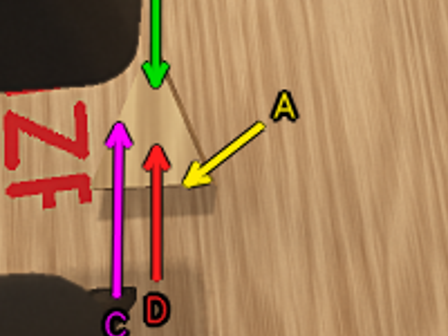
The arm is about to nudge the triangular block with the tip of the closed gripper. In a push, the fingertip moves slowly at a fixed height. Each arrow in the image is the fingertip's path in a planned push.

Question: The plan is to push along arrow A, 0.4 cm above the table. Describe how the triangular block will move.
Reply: It slides, and turns clockwise by about 35° (seen from above).
